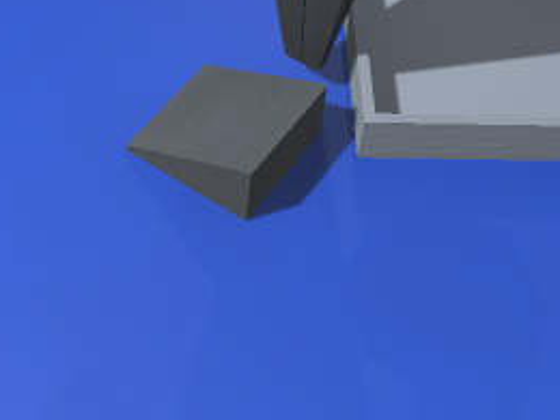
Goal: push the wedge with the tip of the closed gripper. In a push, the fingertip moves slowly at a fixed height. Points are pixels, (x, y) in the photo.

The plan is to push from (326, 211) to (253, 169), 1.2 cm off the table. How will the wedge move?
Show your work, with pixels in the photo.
In the photo, it goes mostly left.
The center of mass is at (241, 134). Projected to the push's height, it's at (241, 129).
The push's line passes below the center of mass.
Pushing left, below the center of mass, turns it clockwise.
Answer: It slides, and turns clockwise by about 15° (seen from above).
